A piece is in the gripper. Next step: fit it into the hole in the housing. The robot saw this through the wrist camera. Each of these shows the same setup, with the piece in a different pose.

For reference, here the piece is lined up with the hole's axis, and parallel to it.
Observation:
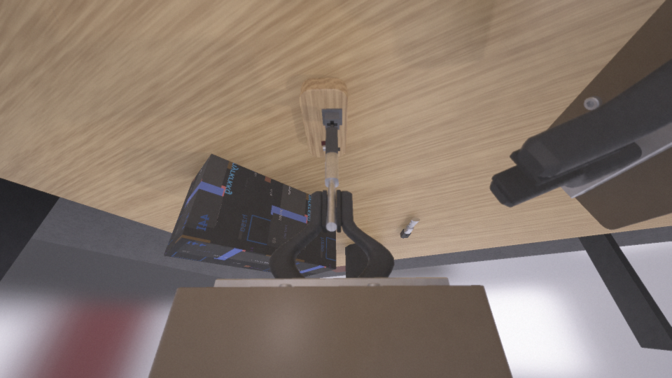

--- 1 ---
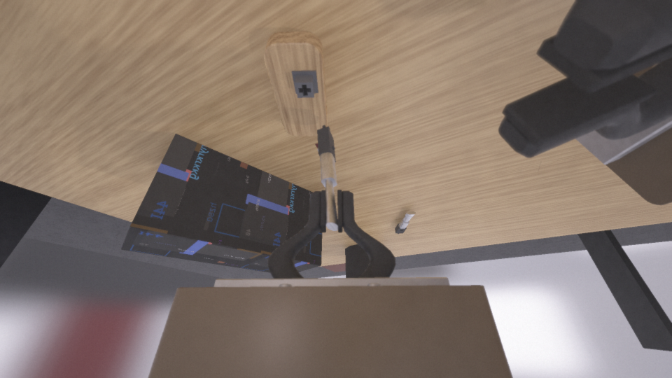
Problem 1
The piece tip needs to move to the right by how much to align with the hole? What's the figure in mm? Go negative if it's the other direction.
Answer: -13.8
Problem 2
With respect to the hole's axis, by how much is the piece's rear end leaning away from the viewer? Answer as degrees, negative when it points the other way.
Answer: -0.7
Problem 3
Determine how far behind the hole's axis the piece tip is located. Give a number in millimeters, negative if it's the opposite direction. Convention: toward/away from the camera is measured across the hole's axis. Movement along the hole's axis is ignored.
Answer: +27.0
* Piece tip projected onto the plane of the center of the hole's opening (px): (325, 127)
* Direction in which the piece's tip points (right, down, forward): [-0.08, -0.85, 0.52]

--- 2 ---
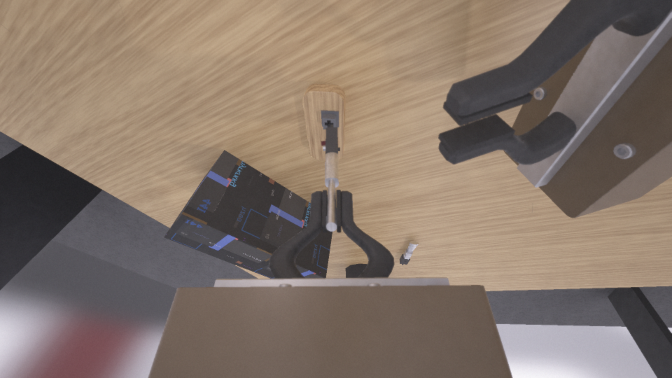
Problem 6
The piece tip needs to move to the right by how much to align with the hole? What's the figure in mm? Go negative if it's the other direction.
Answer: -2.8
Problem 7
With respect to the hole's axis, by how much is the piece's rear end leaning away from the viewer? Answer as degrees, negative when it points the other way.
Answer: +7.8
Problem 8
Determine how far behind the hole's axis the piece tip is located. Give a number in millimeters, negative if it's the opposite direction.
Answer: -11.4
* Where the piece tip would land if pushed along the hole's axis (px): (335, 112)
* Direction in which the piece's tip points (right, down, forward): [0.00, -0.85, 0.52]

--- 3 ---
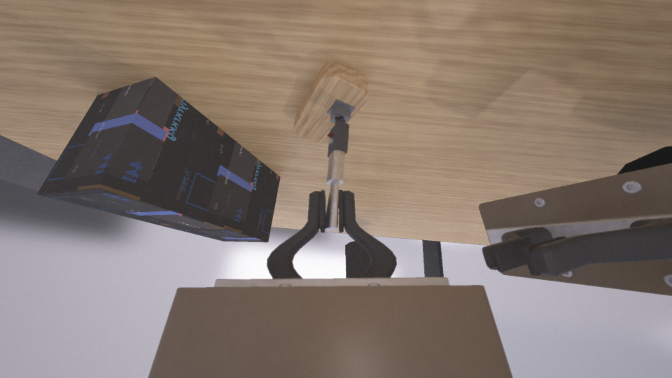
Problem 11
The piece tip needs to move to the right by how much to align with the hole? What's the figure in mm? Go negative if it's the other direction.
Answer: -0.1
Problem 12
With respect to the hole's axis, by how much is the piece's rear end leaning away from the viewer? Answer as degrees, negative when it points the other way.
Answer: -0.1
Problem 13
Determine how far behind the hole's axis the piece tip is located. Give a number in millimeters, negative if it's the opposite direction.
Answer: +0.3
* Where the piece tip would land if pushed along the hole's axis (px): (340, 119)
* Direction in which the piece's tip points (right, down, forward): [0.08, -0.92, 0.38]

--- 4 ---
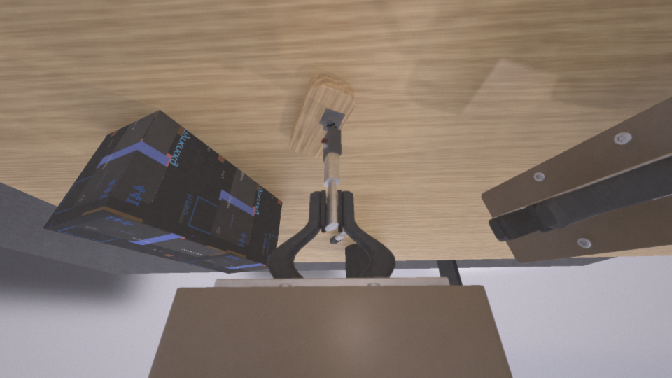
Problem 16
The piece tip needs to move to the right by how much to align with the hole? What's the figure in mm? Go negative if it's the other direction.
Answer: -0.3
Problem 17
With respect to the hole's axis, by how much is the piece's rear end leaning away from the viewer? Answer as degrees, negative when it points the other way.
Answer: -0.2
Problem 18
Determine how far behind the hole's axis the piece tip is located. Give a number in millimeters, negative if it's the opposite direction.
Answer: +0.1
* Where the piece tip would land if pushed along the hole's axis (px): (332, 126)
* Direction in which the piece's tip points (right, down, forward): [0.00, -0.85, 0.52]

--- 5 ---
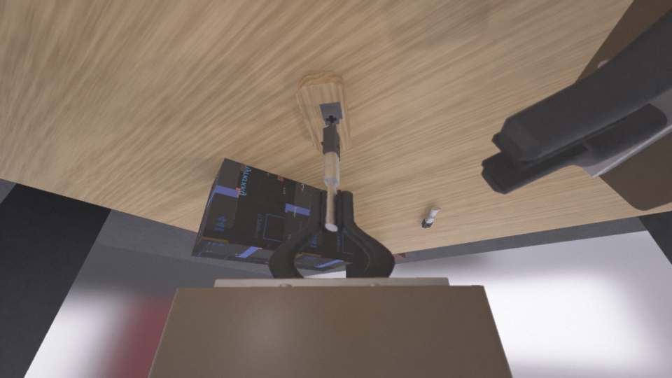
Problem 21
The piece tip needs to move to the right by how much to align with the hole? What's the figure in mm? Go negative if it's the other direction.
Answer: -0.1
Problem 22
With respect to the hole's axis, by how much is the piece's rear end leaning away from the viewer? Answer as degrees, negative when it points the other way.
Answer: 0.0
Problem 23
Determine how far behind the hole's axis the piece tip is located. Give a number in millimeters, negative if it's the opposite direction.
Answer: +1.5
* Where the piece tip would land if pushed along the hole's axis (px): (331, 121)
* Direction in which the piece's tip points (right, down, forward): [-0.01, -0.87, 0.50]

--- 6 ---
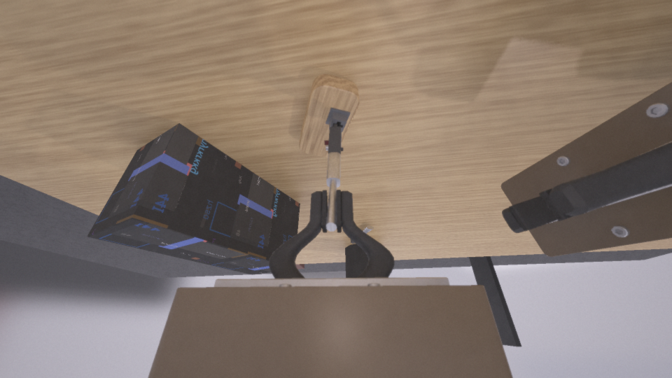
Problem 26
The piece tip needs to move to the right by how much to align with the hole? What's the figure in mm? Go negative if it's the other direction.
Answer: +1.2
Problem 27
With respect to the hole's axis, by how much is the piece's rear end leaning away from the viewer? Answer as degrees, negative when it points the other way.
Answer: +0.6
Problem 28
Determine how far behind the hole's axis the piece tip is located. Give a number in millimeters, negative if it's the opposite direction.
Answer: -0.4
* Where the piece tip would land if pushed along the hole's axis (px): (336, 125)
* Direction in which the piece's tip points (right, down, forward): [0.03, -0.86, 0.51]

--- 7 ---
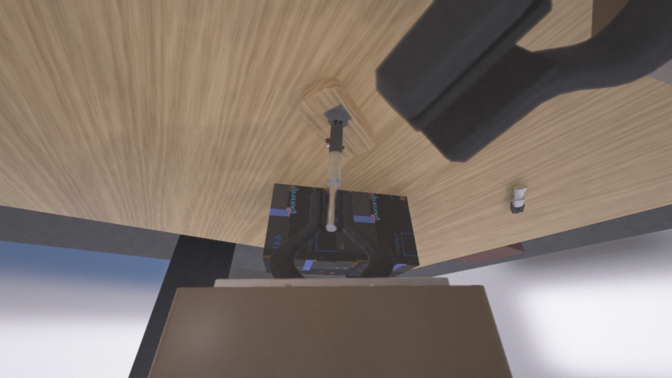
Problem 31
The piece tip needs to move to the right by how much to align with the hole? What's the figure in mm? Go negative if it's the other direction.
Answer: +0.2
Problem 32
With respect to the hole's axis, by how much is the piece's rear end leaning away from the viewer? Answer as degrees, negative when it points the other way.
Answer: +3.7
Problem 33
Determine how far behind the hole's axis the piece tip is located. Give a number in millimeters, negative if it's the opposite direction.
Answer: 0.0
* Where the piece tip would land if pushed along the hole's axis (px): (337, 123)
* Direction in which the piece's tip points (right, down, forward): [0.05, -0.88, 0.46]
